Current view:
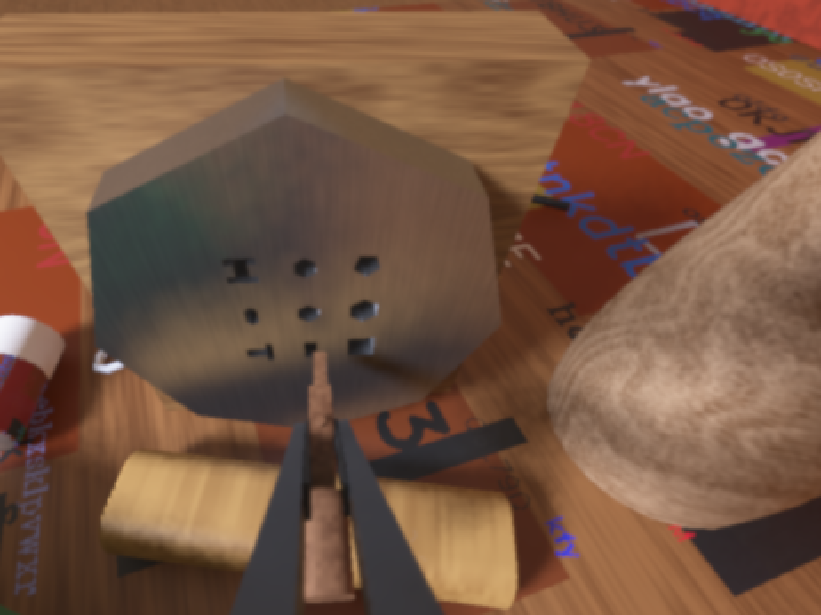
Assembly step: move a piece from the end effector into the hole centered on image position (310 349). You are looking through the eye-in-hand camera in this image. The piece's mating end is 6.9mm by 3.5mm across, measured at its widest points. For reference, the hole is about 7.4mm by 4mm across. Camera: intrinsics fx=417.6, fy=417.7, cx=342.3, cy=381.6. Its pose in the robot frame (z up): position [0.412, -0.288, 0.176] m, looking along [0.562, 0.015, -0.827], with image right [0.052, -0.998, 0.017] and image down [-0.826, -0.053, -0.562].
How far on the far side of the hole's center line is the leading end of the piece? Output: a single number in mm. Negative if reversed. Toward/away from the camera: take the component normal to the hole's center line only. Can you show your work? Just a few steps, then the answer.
Leading end at (320, 358), hole at (310, 349)
Gap along the axis ≈ 7.3 mm
Pushed straight in, it lands at (318, 339)
Its miss has a component of 10.0 px toward the camera
Scale that way ≈ 2.09 px/mm
Offset = 10.0 / 2.09 = 4.8 mm
Answer: -4.8
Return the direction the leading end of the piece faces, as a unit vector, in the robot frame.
[0.99, 0.11, 0.02]
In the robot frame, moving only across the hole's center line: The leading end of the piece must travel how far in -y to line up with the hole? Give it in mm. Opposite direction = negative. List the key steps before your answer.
Move right ≈ -2.6 mm, along [0.14, -0.99, 0.00]
Move away from the camera ≈ 4.8 mm, along [0.00, 0.00, -1.00]
y: -2.6 × -0.99 + 4.8 × 0.0 = 2.6 mm
Answer: -2.6
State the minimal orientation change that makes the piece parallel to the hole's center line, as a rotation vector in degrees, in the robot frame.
[0, 1, 2]
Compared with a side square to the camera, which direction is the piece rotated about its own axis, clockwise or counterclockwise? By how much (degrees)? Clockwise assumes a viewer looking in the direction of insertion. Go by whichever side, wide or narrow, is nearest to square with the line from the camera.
Hard to tell from this view: somewhere between 14 deg clockwise and 16 deg counterclockwise. A closer look or another angle would help.
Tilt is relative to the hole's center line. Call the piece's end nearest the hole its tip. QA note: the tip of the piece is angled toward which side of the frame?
Right
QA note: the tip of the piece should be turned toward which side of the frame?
Left
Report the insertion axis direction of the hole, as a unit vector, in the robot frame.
[0.99, 0.14, 0.00]
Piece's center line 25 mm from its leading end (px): (323, 436)
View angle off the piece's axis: 54 deg
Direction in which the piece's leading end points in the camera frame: [-0.06, -0.84, 0.55]
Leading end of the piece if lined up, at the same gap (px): (311, 369)
